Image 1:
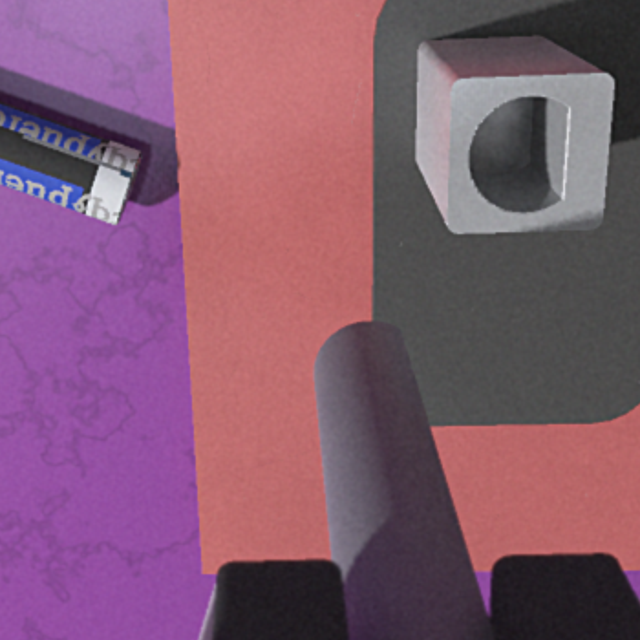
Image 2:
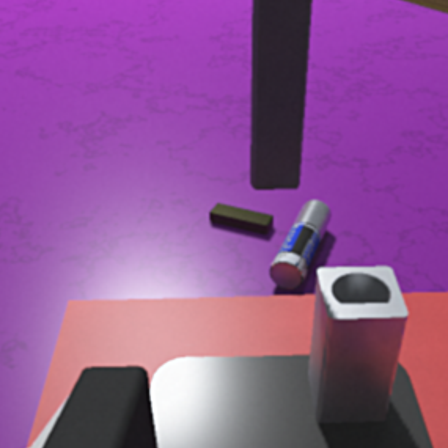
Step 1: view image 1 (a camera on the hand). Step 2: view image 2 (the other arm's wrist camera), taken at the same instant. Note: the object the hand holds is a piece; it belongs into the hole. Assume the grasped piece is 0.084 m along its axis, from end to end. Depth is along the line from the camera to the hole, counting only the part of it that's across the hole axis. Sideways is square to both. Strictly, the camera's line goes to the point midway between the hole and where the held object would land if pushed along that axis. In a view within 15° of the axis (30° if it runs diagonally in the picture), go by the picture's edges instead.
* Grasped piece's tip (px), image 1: [368, 371]
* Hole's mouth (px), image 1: [528, 155]
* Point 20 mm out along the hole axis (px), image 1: [559, 190]
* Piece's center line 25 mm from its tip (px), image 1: [386, 457]
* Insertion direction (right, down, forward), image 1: [0.05, -0.38, 0.92]
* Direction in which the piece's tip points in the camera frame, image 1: [0.04, -0.38, 0.92]
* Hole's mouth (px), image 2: [361, 291]
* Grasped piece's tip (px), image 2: [274, 182]
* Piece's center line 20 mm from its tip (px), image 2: [277, 119]
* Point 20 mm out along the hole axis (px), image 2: [369, 232]
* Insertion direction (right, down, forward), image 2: [-0.01, 0.80, 0.59]
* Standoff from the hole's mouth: 21.8 mm
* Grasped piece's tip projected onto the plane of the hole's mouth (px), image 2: [272, 243]
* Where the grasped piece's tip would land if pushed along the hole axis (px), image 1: [358, 315]

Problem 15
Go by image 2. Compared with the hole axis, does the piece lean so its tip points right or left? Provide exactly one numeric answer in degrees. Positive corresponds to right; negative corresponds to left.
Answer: -0.2

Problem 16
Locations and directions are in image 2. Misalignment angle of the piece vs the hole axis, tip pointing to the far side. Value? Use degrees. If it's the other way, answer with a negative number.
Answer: 0.9

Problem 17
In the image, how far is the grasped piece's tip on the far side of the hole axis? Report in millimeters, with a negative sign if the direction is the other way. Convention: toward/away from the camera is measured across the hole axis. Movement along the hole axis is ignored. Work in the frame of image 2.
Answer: 19.2

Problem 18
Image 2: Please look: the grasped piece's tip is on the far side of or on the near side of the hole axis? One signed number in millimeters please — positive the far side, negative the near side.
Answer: 19.2

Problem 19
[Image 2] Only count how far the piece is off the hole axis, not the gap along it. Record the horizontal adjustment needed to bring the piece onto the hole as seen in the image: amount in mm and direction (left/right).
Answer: 27.3 mm right

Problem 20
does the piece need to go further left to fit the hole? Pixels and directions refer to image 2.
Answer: no
